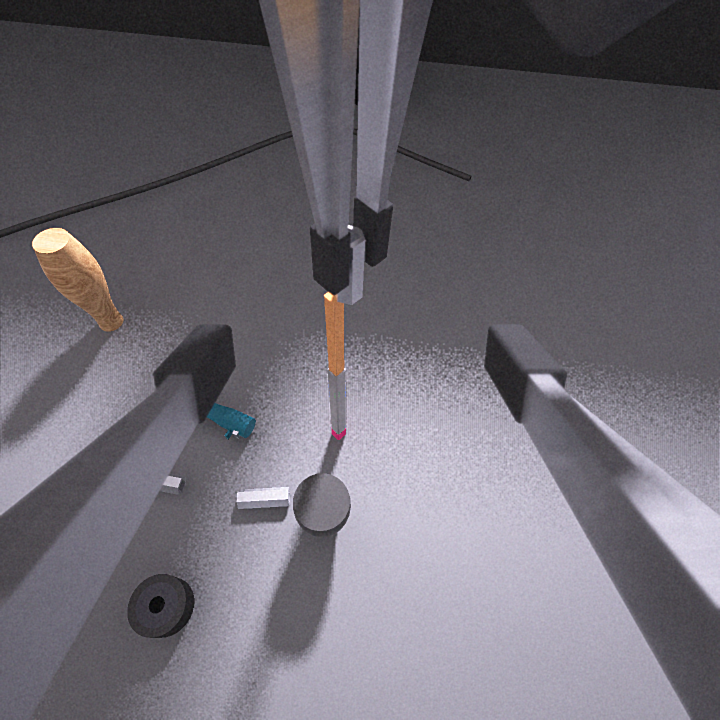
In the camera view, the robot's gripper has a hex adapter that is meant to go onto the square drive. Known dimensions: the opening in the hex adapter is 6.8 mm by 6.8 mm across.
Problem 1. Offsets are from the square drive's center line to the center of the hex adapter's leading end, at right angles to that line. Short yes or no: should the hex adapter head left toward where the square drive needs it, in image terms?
Yes
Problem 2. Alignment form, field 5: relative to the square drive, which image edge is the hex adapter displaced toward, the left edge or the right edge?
Right edge
